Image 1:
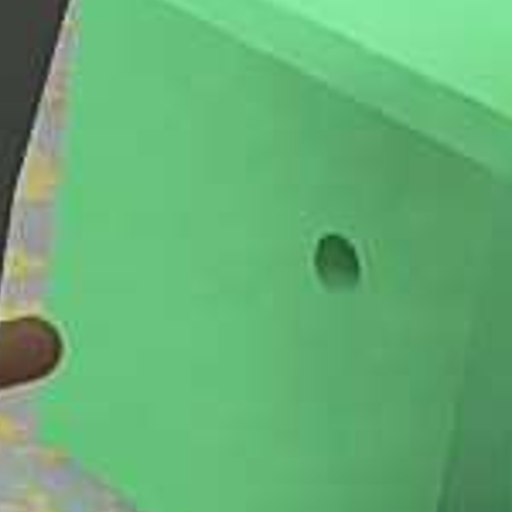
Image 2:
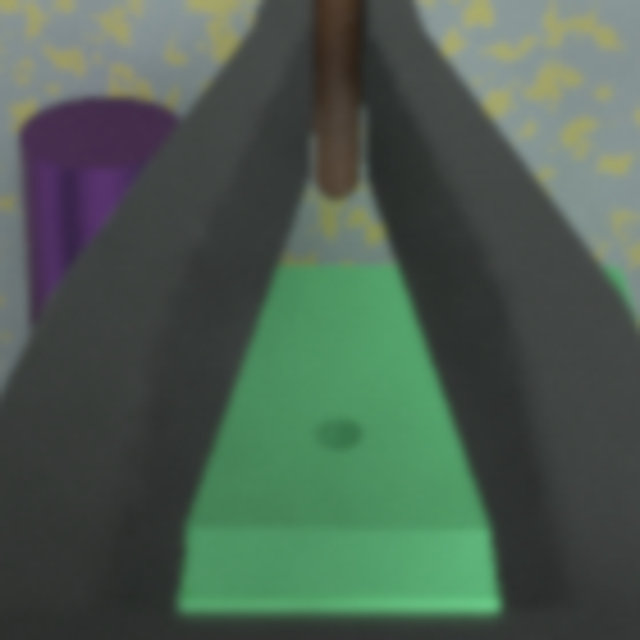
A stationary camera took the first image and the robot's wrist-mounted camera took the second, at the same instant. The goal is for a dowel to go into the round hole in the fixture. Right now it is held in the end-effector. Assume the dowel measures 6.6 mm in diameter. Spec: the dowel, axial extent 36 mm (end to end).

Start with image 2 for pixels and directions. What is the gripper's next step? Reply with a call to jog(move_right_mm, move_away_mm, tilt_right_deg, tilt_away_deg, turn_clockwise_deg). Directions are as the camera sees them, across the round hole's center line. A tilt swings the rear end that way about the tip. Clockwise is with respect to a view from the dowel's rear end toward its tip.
jog(0.3, -0.2, 0, 0, 0)
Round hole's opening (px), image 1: (336, 265)
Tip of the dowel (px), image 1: (55, 341)
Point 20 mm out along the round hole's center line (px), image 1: (201, 300)
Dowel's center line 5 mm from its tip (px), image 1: (15, 352)
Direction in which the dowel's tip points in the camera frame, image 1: [0.67, -0.18, 0.72]
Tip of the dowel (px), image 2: (337, 197)
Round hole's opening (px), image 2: (338, 433)
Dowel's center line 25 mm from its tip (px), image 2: (337, 28)
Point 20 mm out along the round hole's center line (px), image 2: (339, 318)
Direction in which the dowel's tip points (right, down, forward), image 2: [0.00, 0.93, 0.37]
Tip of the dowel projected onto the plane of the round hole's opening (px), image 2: (337, 432)
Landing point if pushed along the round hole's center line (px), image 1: (338, 268)
